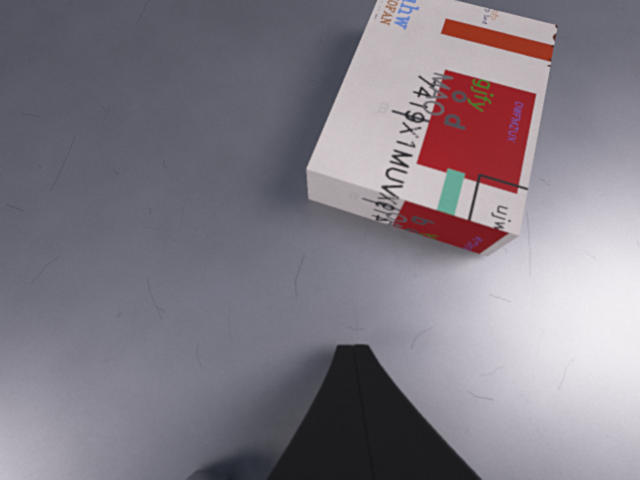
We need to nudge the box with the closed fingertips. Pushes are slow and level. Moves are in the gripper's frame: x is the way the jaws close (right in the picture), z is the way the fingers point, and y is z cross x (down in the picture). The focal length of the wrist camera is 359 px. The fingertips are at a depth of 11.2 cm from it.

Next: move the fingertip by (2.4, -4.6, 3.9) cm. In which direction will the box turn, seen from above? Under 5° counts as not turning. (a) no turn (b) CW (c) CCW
a

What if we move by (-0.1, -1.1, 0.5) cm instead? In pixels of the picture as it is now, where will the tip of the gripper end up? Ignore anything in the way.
(347, 310)

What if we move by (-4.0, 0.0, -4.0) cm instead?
(176, 472)
